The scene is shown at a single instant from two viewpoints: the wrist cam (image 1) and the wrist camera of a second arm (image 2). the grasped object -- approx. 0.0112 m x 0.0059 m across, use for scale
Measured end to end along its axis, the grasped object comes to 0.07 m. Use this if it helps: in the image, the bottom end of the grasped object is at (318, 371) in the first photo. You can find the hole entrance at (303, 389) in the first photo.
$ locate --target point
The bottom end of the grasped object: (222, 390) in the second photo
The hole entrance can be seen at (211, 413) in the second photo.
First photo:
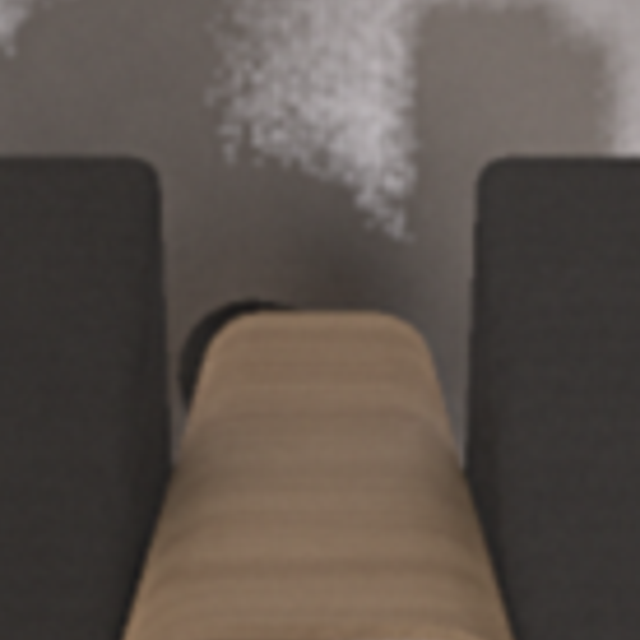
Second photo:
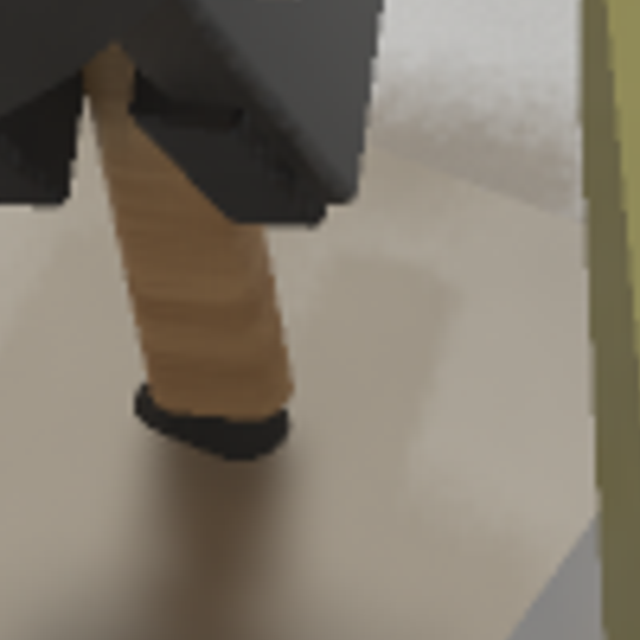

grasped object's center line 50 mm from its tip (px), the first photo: (318, 581)
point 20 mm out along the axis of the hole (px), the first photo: (339, 426)
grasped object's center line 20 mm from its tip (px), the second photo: (185, 208)
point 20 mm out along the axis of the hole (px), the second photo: (201, 223)
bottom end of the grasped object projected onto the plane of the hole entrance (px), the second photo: (223, 405)
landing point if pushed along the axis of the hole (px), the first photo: (315, 369)
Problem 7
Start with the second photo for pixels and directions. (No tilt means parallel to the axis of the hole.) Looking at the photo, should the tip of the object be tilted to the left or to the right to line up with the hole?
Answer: To the left.
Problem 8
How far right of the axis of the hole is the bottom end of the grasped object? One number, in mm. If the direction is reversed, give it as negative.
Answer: 0.9
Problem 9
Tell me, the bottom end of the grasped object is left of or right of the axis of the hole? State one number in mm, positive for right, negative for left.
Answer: 0.9
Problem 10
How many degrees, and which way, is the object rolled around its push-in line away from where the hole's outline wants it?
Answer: 17° counterclockwise.
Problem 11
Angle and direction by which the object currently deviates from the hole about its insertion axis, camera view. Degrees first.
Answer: 17° counterclockwise
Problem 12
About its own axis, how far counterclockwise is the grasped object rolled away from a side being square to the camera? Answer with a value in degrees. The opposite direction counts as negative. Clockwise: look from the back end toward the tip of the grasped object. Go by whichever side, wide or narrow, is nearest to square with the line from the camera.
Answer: -22
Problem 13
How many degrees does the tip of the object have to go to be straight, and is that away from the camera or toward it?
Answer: 2°, toward the camera
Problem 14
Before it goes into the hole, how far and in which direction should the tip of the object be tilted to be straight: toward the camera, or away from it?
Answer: 2° toward the camera
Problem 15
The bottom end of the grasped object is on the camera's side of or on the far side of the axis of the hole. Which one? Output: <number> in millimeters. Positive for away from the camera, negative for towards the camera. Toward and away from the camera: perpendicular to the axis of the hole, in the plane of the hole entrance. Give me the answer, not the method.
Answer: 0.8
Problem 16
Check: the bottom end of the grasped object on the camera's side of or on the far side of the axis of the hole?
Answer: far side
